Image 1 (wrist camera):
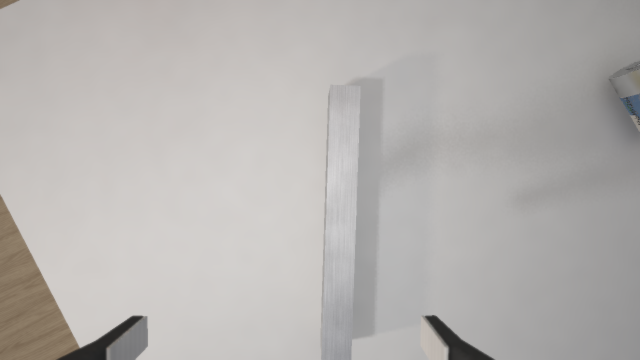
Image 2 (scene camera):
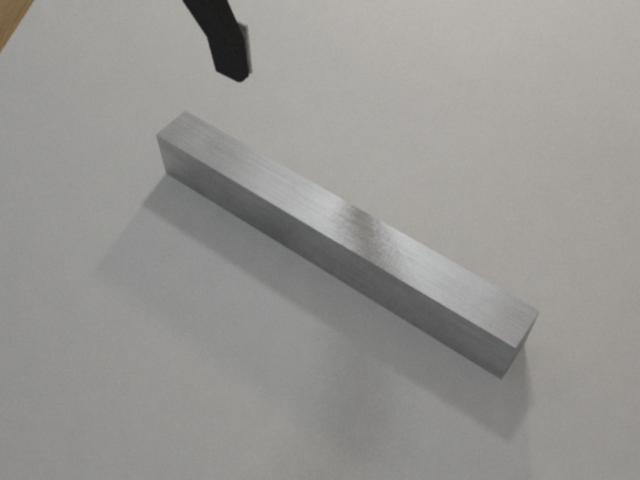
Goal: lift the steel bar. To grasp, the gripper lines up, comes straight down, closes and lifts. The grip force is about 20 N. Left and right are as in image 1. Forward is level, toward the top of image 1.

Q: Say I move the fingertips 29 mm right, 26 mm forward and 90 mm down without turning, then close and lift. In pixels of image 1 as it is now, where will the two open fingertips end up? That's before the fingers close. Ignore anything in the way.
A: [262, 224] and [413, 225]

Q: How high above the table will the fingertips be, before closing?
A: 33 mm

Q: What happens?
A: The fingers miss it, and close on air.

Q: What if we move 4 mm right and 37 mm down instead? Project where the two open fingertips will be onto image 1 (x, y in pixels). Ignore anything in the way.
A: [197, 291] and [402, 291]

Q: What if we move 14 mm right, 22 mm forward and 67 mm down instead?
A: [232, 237] and [402, 238]

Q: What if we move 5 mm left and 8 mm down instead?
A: [147, 320] and [401, 319]

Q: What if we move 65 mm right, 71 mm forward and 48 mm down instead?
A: [311, 158] and [500, 160]
